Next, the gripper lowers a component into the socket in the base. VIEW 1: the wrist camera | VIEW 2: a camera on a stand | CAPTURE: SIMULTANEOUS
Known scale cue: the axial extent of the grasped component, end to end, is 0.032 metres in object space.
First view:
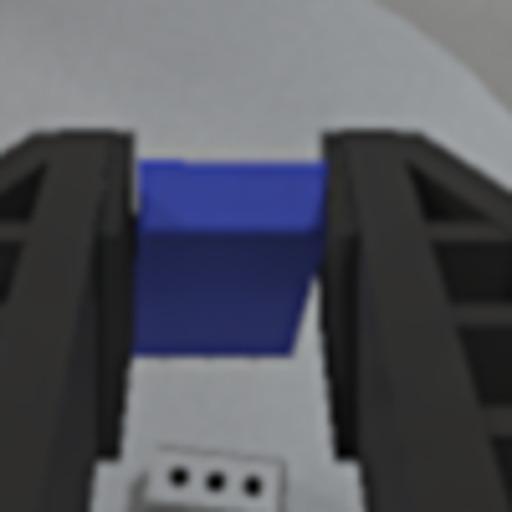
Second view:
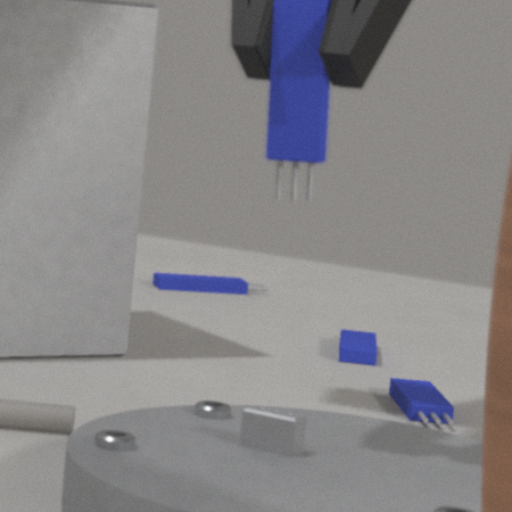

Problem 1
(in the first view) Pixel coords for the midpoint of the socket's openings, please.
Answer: (216, 481)

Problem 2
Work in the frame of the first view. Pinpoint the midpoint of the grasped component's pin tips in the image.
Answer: (209, 352)

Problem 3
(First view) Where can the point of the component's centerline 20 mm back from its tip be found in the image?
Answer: (222, 263)

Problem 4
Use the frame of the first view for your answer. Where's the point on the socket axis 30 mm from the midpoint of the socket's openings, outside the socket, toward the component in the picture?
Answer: (208, 386)

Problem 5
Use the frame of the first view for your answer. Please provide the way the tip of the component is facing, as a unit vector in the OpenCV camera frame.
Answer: [-0.04, 0.38, 0.92]

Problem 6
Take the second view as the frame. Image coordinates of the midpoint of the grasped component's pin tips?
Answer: (293, 200)

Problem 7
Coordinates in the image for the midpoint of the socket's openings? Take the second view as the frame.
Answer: (274, 411)

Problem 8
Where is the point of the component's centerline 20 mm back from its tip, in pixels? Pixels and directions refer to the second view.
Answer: (300, 71)

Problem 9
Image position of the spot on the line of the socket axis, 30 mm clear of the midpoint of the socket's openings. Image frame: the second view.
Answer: (293, 224)

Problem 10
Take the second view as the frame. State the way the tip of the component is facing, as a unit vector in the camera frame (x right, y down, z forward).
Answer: [-0.05, 1.00, 0.09]

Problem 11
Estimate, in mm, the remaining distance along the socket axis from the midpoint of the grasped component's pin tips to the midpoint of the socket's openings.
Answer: 33.8 mm

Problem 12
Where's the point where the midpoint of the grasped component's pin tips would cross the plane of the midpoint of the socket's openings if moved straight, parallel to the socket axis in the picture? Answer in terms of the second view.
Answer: (272, 412)

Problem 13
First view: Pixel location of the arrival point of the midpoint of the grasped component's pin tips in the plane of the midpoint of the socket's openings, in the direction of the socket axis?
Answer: (217, 465)

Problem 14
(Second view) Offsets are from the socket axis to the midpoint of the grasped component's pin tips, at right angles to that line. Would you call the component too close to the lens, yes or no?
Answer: Yes

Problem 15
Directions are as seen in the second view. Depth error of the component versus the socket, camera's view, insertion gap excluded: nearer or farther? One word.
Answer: nearer

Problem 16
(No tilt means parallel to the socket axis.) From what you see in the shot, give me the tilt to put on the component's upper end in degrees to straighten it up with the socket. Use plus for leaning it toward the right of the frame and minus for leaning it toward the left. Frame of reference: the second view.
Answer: 3°

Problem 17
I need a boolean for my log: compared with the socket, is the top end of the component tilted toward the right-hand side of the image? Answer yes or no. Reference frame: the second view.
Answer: no

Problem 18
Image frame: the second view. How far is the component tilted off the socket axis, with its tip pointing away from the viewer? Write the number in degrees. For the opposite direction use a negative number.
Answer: -1
